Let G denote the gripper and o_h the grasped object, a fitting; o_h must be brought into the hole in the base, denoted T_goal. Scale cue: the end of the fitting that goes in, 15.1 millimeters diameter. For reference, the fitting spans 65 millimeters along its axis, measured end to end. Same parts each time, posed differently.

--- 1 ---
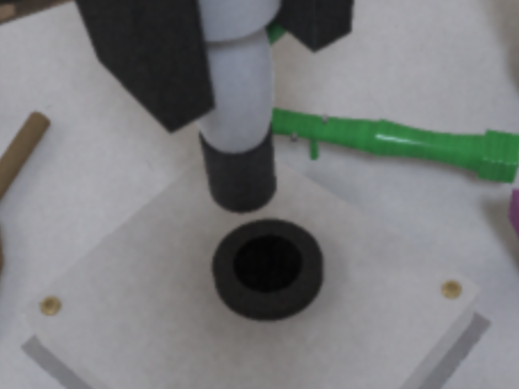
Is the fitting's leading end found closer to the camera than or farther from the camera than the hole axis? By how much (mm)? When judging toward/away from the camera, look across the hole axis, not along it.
farther, 6.3 mm
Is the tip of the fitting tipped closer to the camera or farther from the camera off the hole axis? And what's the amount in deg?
0°
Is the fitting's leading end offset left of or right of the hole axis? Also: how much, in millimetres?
left, 3.5 mm
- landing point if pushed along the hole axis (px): (251, 244)

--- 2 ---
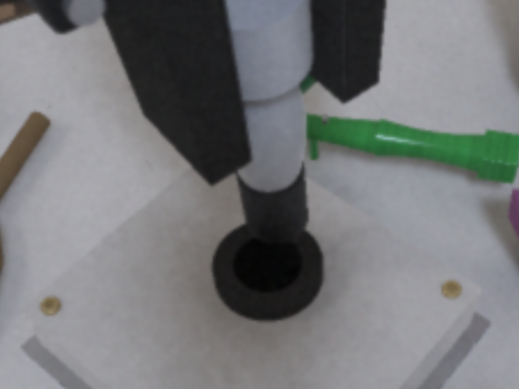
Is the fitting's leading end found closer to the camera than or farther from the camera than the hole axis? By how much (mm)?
farther, 5.5 mm
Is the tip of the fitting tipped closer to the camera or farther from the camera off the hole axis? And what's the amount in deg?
farther, 1°
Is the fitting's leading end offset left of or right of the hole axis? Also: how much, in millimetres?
right, 3.3 mm
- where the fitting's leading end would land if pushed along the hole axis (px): (279, 243)

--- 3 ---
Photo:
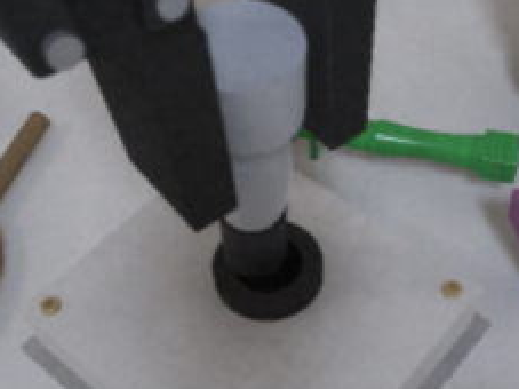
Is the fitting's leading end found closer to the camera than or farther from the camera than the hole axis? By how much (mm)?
closer, 0.1 mm
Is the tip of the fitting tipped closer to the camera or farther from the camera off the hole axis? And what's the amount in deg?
farther, 4°
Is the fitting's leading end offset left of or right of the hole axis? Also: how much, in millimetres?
left, 2.6 mm
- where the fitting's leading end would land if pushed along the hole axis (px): (257, 264)

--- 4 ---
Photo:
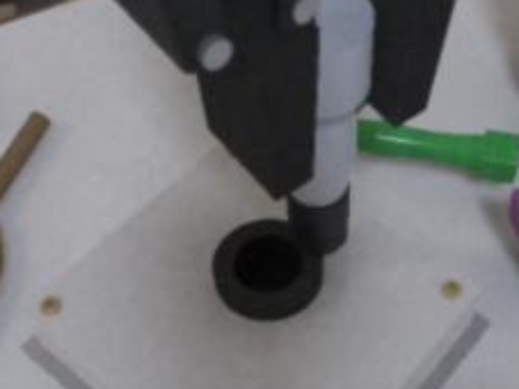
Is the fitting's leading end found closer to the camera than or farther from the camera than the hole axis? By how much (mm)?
farther, 8.1 mm
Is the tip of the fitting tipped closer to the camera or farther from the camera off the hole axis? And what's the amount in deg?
0°
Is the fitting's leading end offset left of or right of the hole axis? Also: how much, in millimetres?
right, 13.1 mm
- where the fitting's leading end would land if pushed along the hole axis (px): (318, 233)

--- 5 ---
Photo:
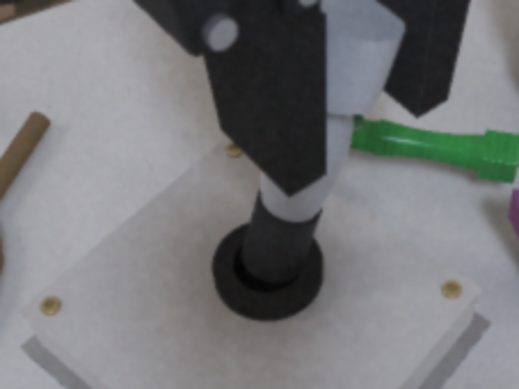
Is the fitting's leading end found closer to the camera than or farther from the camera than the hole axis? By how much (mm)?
closer, 1.3 mm
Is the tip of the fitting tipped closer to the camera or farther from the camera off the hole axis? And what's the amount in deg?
closer, 11°
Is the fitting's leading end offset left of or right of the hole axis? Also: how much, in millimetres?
right, 0.9 mm
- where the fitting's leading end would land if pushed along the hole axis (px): (272, 267)

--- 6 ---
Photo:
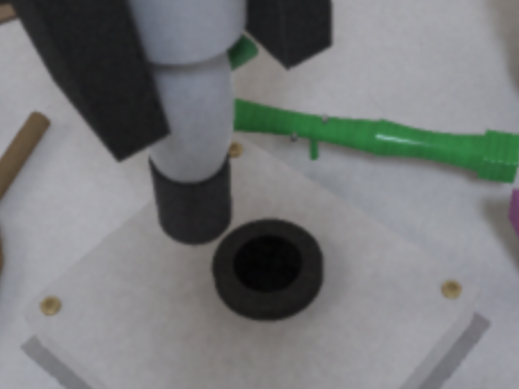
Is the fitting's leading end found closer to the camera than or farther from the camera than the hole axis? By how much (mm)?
closer, 5.4 mm
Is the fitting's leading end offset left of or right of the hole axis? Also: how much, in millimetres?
left, 14.2 mm
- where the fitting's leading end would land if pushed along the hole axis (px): (213, 291)
